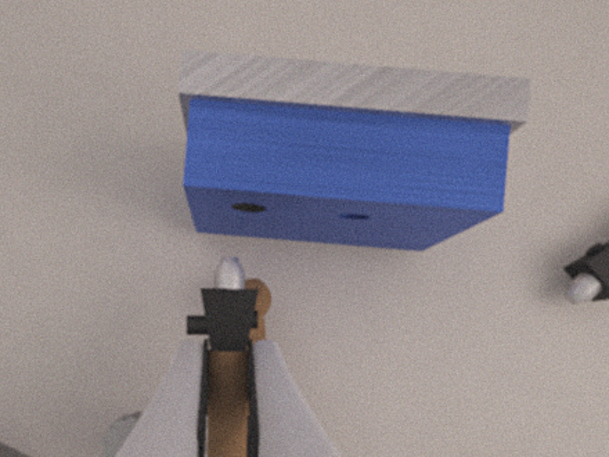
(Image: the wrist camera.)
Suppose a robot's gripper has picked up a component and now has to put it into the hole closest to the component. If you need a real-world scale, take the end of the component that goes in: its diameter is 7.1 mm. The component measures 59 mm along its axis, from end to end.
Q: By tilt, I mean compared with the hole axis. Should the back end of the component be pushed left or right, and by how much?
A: Left, 3.7°
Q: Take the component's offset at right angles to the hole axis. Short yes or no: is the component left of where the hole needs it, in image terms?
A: Yes
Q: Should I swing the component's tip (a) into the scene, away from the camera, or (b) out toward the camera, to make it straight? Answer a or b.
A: a
